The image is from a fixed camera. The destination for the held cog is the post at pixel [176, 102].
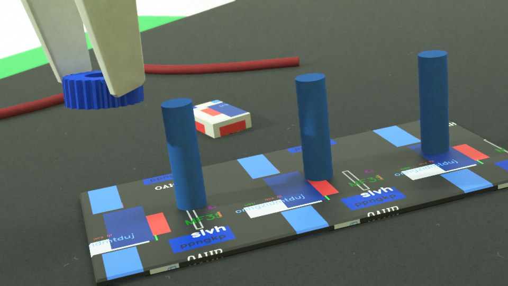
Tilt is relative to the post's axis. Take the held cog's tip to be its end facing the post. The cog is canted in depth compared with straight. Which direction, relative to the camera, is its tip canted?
Toward the camera

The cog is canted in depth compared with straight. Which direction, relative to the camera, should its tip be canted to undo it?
Away from the camera

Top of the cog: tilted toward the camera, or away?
Away

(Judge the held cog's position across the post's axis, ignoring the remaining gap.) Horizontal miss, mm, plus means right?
-28 mm

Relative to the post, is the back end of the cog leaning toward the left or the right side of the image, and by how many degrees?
Toward the right side, 5 degrees

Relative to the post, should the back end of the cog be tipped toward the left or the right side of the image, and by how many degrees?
Toward the left side, 5 degrees

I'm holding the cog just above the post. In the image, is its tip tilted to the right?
No
